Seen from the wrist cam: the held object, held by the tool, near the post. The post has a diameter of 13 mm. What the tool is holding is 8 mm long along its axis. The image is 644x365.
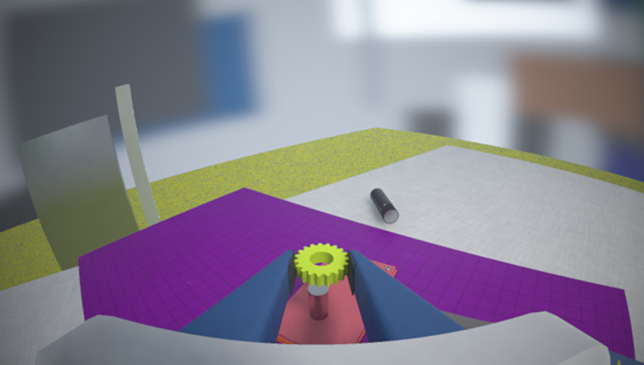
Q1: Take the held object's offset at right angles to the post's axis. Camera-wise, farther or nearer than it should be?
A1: Nearer
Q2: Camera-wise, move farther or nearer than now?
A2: Farther
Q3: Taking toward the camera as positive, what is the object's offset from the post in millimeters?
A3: 3 mm
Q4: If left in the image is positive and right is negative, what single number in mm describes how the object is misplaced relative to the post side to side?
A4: -2 mm
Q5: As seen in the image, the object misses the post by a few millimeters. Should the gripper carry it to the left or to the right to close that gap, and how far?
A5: To the left, 2 mm
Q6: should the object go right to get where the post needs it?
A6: no
